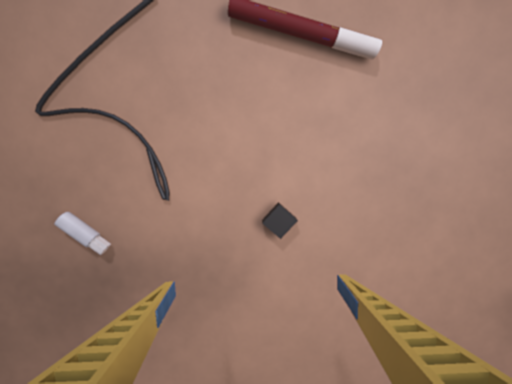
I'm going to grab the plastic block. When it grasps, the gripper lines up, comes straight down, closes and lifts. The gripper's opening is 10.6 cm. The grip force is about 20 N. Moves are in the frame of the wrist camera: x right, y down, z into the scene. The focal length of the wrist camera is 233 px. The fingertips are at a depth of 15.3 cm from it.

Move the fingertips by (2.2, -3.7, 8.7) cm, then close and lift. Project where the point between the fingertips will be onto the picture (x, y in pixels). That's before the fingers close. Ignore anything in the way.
(277, 216)

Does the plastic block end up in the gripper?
Yes
